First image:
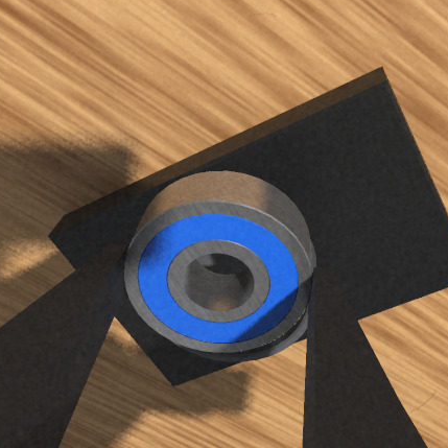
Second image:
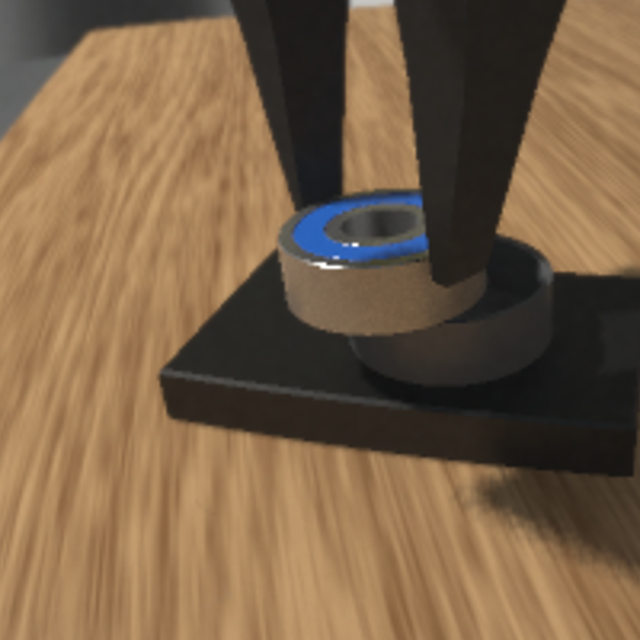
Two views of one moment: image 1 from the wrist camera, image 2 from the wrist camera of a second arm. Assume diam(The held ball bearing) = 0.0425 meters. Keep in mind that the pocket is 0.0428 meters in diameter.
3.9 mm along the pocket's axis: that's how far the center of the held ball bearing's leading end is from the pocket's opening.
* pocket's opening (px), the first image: [228, 297]
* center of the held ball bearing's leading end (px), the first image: [225, 247]
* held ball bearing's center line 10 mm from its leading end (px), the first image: [220, 272]
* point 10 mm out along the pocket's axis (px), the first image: [223, 322]
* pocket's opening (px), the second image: [448, 271]
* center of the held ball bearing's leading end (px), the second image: [386, 285]
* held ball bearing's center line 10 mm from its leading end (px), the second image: [382, 241]
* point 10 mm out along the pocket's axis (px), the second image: [446, 231]
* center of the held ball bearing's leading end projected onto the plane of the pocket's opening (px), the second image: [388, 302]
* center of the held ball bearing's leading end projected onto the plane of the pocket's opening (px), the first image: [227, 239]
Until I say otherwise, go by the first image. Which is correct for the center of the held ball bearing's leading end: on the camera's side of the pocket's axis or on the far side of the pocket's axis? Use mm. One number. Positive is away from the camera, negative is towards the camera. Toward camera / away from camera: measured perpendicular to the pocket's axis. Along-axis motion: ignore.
-18.3
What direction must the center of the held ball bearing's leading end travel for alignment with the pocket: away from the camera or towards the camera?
away
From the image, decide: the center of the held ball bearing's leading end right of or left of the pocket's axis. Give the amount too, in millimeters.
left, 3.8 mm
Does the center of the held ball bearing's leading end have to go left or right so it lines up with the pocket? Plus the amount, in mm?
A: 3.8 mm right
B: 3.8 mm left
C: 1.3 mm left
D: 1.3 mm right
A
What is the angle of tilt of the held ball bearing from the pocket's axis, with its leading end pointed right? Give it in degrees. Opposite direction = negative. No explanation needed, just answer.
-2.4
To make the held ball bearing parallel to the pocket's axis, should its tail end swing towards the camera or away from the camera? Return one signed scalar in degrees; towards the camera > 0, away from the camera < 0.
-1.0
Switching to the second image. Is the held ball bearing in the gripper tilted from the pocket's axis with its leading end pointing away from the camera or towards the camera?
towards
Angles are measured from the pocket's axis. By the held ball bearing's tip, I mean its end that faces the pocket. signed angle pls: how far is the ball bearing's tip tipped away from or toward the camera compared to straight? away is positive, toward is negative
-1.5°
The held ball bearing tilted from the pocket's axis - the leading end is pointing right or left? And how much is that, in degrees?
right, 2.1°
